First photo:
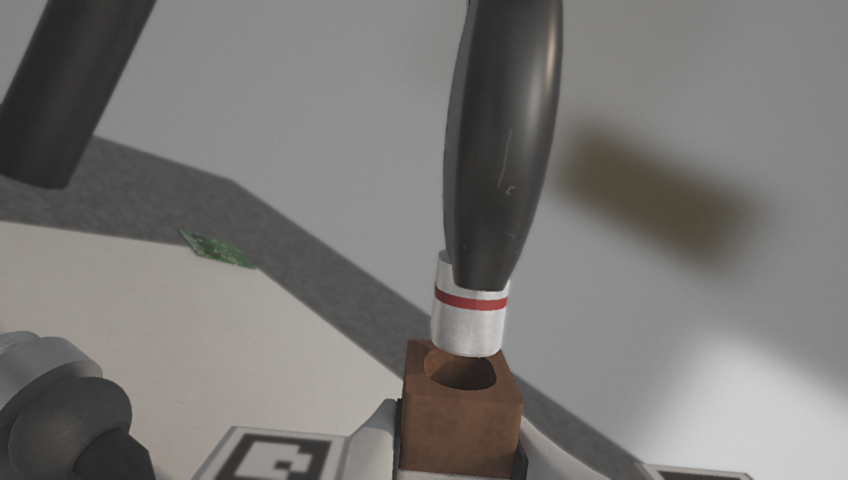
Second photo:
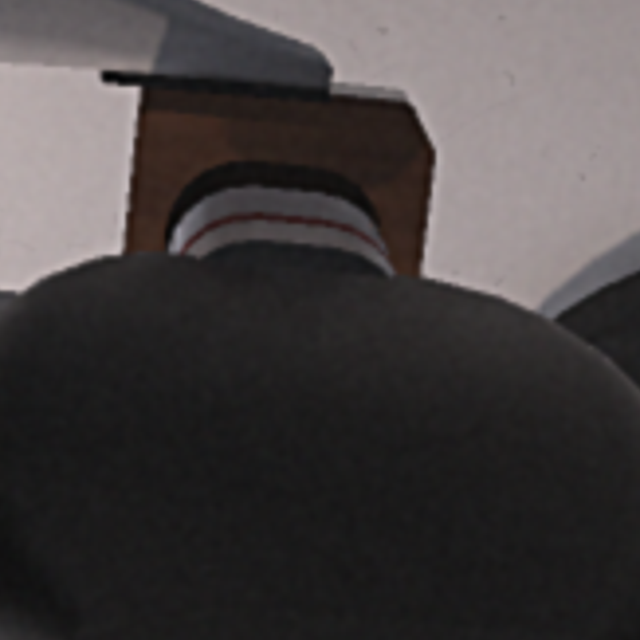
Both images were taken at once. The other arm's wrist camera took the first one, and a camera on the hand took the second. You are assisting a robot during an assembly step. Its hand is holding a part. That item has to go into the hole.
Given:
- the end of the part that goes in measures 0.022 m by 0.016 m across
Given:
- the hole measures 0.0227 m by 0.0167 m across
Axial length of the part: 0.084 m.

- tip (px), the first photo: (463, 339)
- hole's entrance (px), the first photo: (459, 367)
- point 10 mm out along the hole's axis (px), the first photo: (464, 327)
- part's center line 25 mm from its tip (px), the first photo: (476, 233)
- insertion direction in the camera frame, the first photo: [-0.11, 0.98, 0.17]
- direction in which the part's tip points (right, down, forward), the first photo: [-0.10, 0.98, 0.17]
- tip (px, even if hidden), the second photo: (277, 265)
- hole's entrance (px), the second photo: (274, 242)
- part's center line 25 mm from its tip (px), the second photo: (291, 351)
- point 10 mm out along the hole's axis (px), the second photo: (278, 272)
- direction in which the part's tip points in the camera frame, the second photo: [-0.03, -0.13, 0.99]
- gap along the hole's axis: 7.1 mm
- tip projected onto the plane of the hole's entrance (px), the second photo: (274, 244)
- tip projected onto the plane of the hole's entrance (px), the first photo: (460, 367)
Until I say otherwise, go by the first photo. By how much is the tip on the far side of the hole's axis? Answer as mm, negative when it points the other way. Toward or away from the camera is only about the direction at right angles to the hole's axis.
+0.1
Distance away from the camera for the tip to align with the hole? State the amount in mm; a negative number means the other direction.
-0.1
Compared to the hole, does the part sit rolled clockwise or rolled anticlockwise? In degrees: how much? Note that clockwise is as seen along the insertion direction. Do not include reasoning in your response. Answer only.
0 deg
